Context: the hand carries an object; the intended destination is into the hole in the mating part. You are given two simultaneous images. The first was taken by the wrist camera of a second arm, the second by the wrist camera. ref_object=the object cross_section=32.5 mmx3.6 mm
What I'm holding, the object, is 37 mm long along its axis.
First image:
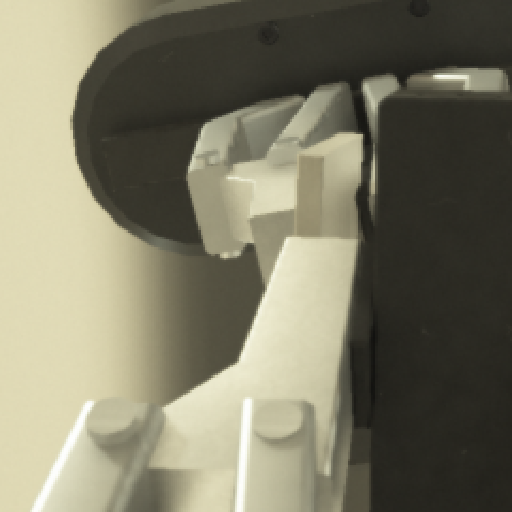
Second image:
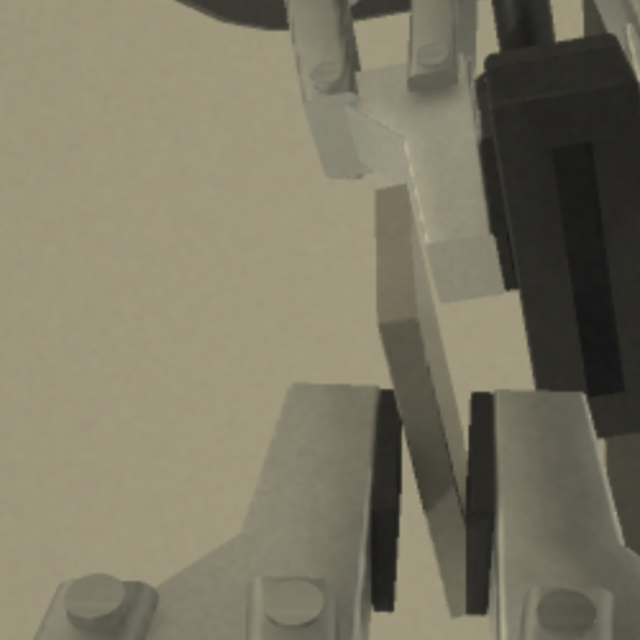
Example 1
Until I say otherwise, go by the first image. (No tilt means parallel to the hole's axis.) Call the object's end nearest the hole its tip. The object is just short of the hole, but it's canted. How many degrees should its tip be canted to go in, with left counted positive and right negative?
-3°

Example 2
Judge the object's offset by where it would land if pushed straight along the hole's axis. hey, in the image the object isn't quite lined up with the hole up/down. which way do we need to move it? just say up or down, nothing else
up

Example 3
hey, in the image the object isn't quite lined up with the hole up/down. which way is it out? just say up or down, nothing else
down

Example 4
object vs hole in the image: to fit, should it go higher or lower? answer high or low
high

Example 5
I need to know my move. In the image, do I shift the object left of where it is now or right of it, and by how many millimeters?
Right of it, 20.6 mm

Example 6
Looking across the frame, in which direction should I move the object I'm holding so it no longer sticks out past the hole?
To the right.

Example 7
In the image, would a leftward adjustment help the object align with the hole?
No
